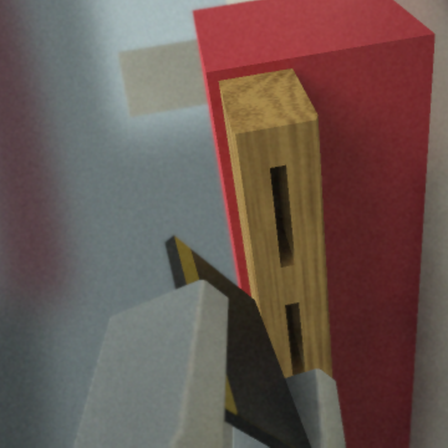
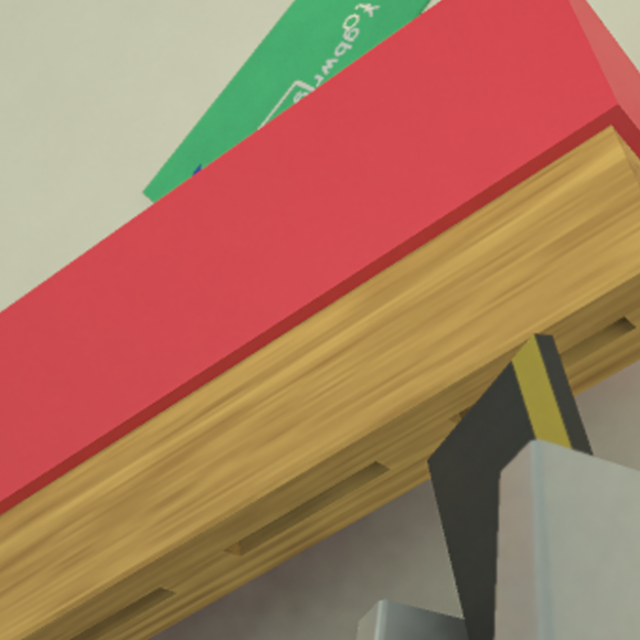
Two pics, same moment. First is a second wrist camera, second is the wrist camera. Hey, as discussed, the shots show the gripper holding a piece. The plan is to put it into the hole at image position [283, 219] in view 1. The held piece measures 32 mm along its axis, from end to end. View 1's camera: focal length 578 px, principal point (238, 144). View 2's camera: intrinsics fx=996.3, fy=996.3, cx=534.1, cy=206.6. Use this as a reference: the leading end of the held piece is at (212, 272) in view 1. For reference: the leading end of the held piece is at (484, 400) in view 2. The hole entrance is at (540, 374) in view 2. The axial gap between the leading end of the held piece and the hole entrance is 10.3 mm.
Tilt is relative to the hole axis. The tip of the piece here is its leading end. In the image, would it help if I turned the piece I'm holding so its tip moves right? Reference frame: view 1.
Yes
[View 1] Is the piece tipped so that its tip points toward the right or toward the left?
Its tip points toward the left.
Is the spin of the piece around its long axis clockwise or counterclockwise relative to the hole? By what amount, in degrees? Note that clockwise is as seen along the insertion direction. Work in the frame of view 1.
30° counterclockwise
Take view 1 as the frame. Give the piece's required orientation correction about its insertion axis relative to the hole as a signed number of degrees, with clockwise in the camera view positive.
30°
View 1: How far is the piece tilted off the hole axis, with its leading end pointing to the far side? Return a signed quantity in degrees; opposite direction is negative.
-2
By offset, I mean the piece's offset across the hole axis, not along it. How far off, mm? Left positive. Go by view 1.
15.1 mm
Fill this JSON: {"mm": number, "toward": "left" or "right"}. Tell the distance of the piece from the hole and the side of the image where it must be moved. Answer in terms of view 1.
{"mm": 15.1, "toward": "right"}
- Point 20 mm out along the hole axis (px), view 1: (307, 294)
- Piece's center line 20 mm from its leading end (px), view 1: (241, 364)
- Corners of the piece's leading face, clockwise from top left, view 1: (164, 241), (173, 234), (254, 299), (246, 305)
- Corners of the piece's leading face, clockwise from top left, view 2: (533, 332), (551, 333), (443, 458), (426, 458)
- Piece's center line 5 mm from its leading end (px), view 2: (497, 445)
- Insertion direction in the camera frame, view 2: [-0.24, -0.69, 0.68]
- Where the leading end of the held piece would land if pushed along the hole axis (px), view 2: (465, 321)
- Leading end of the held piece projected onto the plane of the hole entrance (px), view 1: (207, 235)
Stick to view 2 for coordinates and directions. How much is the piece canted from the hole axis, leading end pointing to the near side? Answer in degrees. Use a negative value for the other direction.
+7
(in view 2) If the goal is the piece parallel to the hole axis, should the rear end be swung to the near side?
Yes
